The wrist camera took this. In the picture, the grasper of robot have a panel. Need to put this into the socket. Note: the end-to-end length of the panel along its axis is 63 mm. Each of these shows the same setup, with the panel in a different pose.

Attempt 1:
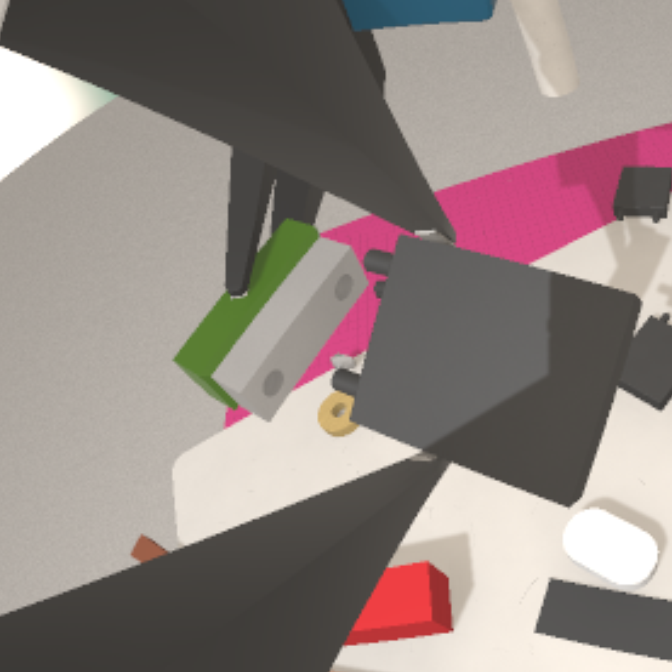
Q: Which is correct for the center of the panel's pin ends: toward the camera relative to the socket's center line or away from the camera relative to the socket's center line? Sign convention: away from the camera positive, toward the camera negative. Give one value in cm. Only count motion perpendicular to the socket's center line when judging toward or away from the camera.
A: 0.53
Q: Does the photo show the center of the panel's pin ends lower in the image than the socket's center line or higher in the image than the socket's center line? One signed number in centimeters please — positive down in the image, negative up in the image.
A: -0.71
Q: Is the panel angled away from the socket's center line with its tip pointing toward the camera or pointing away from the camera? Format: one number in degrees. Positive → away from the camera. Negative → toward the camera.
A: -1.1
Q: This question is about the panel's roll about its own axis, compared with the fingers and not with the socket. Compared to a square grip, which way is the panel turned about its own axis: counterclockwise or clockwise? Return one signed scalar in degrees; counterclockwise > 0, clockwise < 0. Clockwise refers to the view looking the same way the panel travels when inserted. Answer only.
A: -1.3
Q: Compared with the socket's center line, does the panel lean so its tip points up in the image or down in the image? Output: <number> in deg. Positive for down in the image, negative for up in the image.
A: 3.4
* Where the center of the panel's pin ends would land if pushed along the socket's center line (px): [332, 311]

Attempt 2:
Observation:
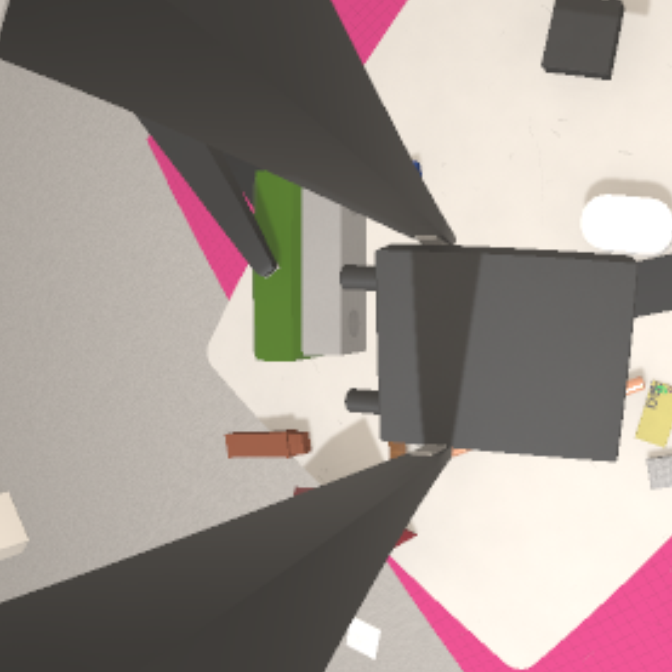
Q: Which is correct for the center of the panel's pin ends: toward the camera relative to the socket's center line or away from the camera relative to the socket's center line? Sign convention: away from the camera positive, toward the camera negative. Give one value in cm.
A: -0.85
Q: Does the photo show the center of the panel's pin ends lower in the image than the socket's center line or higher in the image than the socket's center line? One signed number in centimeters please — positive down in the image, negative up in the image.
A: 1.84
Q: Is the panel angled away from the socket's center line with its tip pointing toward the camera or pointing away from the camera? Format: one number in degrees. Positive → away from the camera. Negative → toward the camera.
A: -5.1
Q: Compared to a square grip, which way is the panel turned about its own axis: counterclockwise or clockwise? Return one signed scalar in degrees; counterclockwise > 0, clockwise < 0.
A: 17.4
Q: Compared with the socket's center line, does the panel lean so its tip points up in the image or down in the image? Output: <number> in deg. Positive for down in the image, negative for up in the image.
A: -3.4
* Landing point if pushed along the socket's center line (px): [339, 340]

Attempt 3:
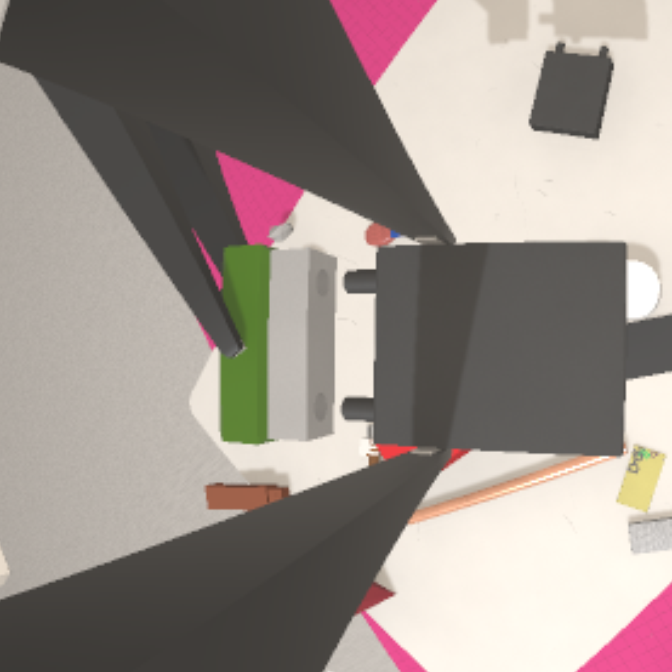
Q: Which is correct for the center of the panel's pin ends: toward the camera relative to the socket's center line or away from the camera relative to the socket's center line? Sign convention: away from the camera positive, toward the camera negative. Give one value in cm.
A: 0.00
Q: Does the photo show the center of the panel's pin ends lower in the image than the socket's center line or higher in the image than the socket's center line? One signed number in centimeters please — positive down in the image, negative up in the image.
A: 0.00
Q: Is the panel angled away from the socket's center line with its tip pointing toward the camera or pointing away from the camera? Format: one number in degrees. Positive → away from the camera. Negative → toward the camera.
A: 0.0
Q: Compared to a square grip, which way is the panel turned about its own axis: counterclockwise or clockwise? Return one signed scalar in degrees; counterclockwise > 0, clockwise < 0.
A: 0.0
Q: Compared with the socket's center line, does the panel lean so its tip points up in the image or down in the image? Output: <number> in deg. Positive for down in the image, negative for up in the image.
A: 0.0
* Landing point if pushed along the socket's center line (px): [321, 345]
